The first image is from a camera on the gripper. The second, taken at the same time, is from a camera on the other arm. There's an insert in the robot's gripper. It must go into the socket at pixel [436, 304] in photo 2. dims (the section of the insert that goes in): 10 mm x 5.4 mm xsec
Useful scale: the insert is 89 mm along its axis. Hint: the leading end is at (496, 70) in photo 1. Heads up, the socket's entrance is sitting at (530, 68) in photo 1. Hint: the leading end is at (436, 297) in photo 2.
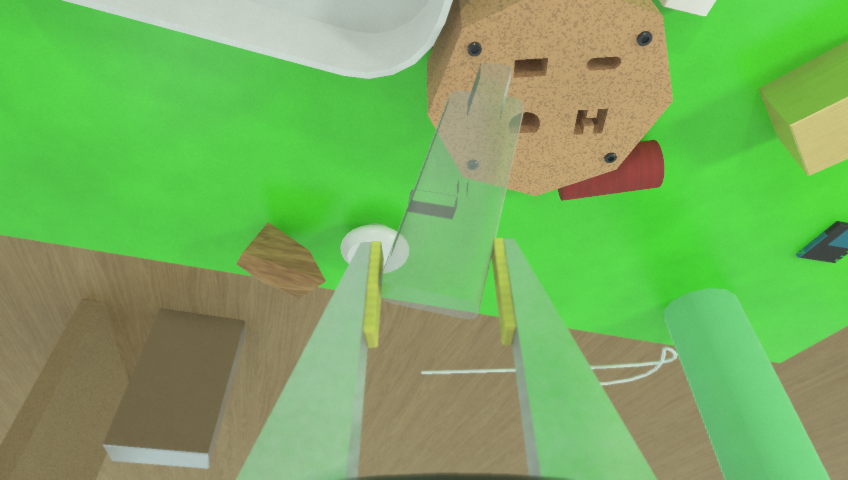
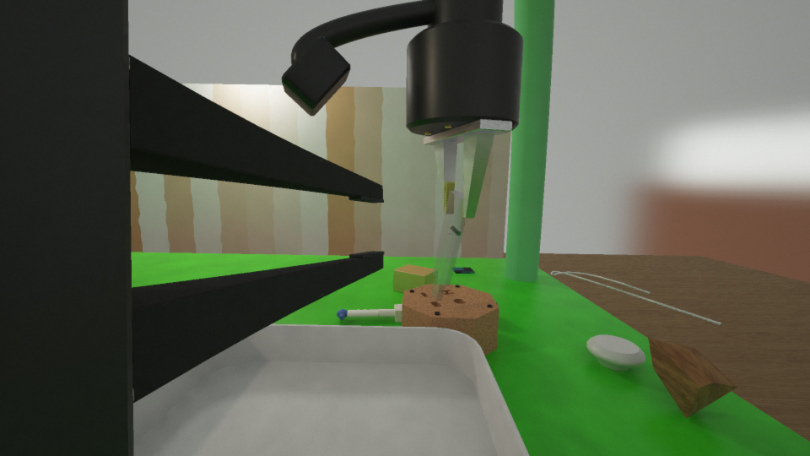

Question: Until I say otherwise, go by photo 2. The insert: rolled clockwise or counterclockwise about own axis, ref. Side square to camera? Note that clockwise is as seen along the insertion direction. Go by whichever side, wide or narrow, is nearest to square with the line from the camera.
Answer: Counterclockwise
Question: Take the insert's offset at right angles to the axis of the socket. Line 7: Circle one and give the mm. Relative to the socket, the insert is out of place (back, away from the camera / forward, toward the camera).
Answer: Forward, toward the camera, 14.9 mm
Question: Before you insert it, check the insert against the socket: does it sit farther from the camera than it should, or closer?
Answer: Closer
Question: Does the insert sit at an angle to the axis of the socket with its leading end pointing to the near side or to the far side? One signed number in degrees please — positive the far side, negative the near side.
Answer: +12
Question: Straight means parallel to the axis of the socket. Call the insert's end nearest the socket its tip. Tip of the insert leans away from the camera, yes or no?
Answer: Yes
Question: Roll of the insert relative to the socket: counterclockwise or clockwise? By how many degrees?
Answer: Clockwise, 2 degrees
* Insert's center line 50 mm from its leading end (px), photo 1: (464, 177)
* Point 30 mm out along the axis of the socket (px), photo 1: (544, 118)
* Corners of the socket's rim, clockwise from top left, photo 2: (429, 302), (436, 301), (442, 306), (435, 307)
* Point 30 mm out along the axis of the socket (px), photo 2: (437, 271)
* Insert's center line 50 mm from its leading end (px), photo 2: (448, 243)
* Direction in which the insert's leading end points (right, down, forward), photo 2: [-0.15, 0.92, 0.36]
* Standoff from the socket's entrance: 11.6 mm
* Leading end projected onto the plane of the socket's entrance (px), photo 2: (436, 310)
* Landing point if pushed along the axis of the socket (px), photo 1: (492, 53)
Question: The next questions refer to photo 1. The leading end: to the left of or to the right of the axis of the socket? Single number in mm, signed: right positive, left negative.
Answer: -11.1
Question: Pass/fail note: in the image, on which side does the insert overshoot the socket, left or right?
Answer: Left
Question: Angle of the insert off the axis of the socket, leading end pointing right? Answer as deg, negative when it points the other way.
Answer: +15
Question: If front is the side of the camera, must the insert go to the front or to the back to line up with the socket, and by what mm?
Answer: To the back, 9.9 mm.
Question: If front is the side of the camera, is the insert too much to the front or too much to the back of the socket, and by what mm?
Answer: Too much to the front, 9.9 mm.
